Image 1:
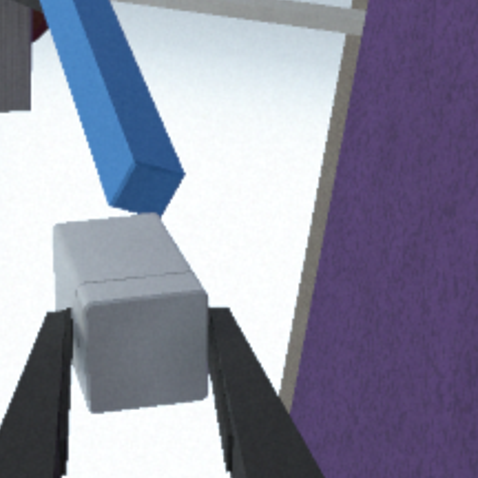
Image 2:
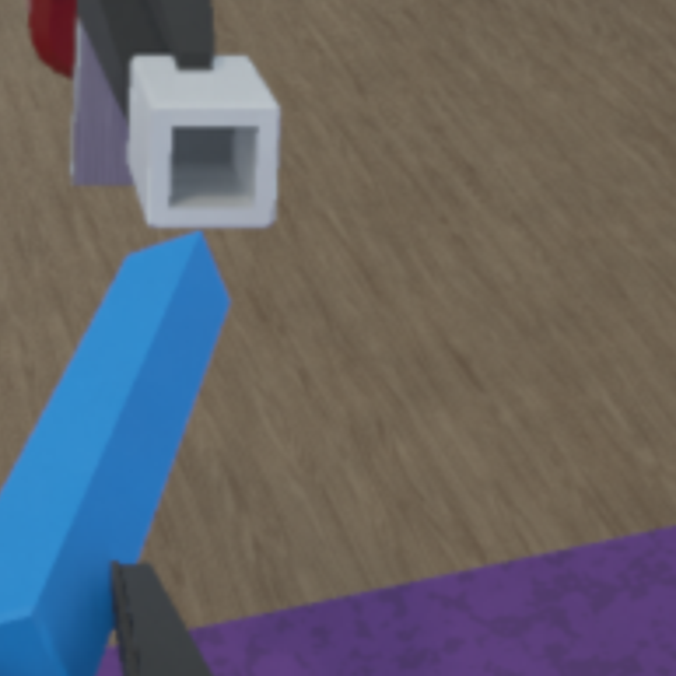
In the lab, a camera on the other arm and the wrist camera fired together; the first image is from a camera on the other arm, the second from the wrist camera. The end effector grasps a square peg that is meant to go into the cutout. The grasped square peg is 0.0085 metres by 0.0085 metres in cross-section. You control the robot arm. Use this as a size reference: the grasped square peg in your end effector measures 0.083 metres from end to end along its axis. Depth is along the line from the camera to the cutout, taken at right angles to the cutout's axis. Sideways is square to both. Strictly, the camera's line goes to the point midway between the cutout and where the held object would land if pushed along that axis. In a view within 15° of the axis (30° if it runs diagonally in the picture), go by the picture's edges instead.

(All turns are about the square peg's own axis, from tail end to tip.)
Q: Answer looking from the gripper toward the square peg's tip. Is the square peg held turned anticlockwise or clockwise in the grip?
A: anticlockwise
